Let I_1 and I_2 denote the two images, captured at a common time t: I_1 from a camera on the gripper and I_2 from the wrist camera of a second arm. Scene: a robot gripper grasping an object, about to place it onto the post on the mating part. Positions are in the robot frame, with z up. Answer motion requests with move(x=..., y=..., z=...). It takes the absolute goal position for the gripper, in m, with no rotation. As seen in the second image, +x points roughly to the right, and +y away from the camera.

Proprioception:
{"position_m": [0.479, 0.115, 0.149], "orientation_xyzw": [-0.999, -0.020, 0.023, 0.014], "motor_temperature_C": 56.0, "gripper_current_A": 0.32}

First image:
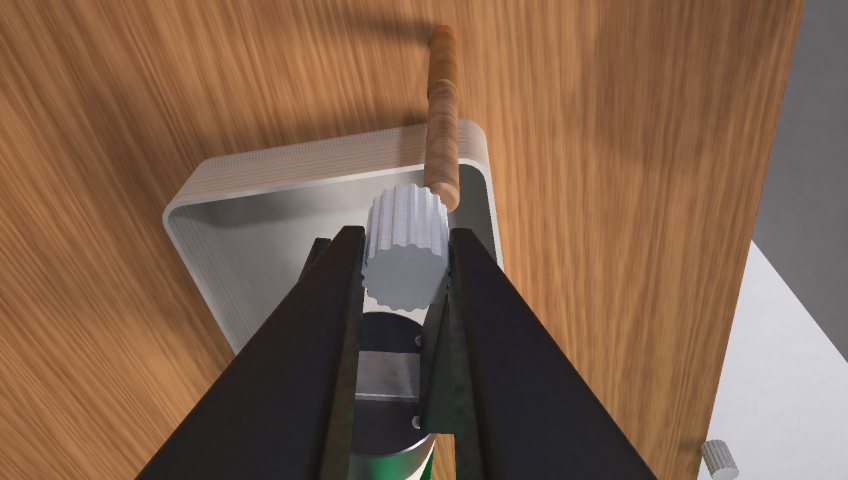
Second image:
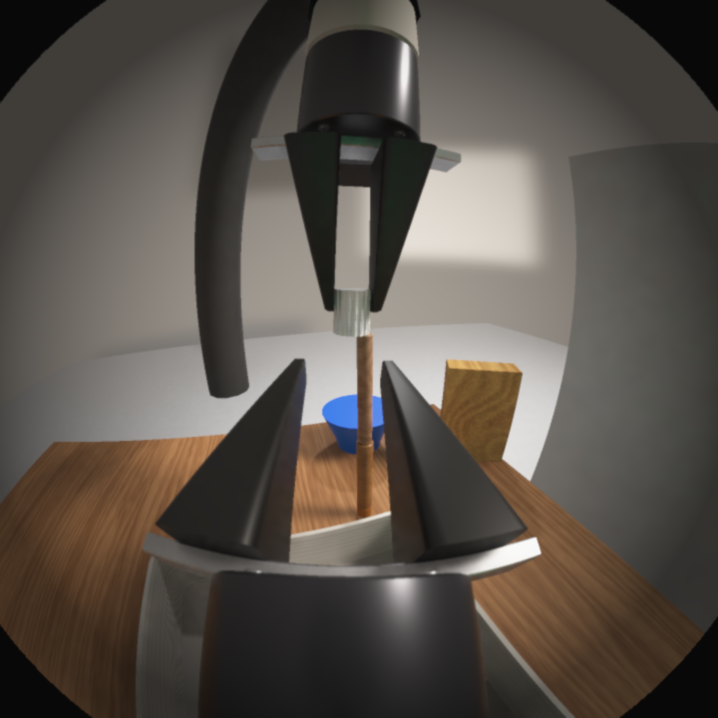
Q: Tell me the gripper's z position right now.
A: 0.149 m
